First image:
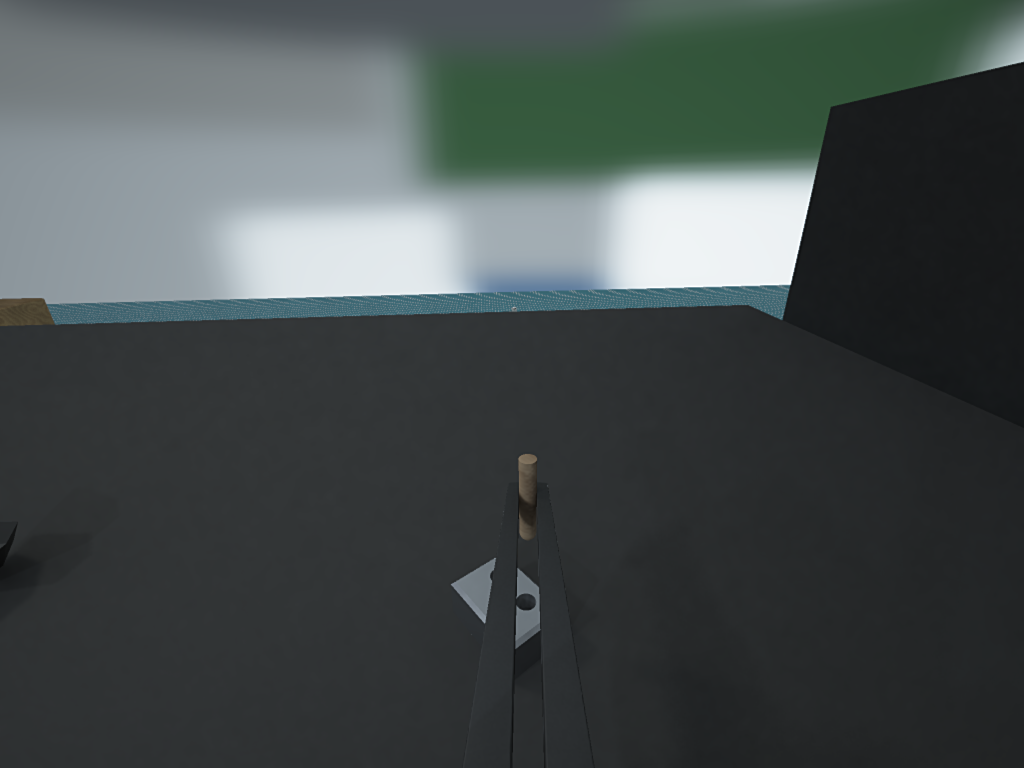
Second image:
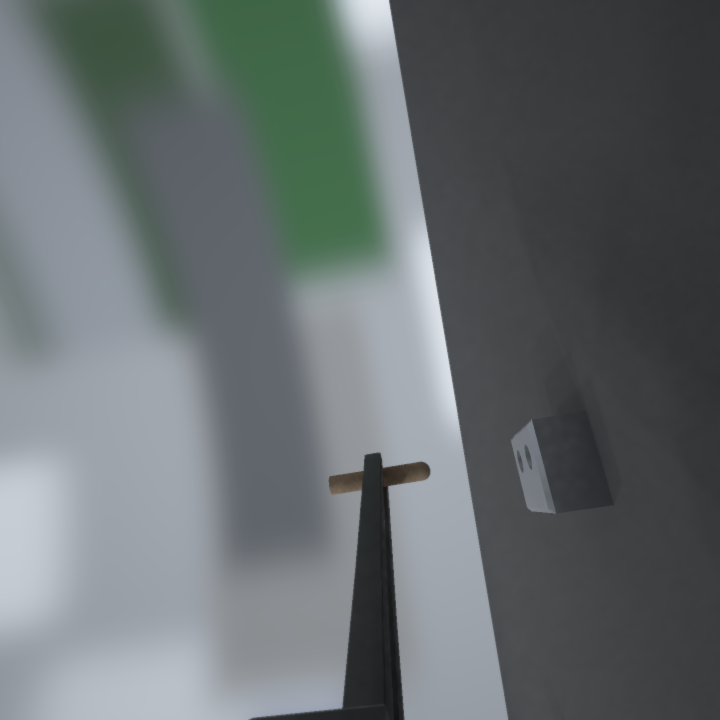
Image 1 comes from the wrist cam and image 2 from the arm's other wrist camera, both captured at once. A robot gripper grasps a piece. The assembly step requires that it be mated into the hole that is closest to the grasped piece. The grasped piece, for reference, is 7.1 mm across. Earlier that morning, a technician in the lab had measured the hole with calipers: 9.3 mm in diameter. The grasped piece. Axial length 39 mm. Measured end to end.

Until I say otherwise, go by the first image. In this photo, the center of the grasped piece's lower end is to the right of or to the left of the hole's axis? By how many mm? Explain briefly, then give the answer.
Tip at x=527, y=537, hole at x=526, y=601
Gap along the axis ≈ 36.5 mm
Pushed straight in, it lands at x=528, y=600
Its miss has a component of 2.0 px to the right
Scale that way ≈ 2.21 px/mm
Offset = 2.0 / 2.21 = 0.9 mm
Final answer: right, 0.9 mm
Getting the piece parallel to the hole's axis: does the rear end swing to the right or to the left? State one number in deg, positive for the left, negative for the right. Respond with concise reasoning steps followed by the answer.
Tip at x=527, y=537
30 mm back along its center line: x=527, y=478
If it were straight, that would be at x=527, y=478
The difference has a component of 0.0 px to the left
At about 2.53 px/mm, that's 0.0 / 2.53 = 0.0 mm
Its rear end leans asin(0.0 / 30) = 0° that way
Final answer: 0
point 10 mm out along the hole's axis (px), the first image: x=526, y=585
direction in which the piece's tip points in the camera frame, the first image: [0.02, 0.92, 0.40]
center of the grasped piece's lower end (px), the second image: x=430, y=469
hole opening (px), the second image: x=528, y=456
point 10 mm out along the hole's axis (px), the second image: x=501, y=461
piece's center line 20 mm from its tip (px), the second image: x=378, y=477
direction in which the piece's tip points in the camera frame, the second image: [0.98, -0.18, -0.11]
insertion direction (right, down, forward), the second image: [0.98, -0.18, -0.11]
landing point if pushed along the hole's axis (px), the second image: x=527, y=454
